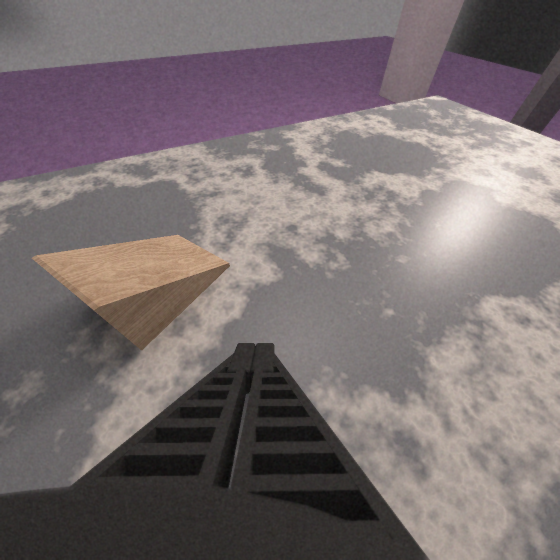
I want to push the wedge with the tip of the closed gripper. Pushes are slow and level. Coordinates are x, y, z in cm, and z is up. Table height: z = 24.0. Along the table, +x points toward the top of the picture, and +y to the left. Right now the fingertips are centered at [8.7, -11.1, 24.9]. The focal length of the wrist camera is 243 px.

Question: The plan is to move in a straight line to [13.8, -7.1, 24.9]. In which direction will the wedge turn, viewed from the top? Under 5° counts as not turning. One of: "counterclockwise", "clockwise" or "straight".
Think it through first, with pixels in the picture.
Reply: The push goes from [255, 352] to [194, 268].
In the picture, it goes mostly up.
The center of mass is at [139, 281]. Projected to the push's height, it's at [143, 286].
The push's line passes right of the center of mass.
Pushing up, right of the center of mass, turns it counterclockwise.
Answer: counterclockwise
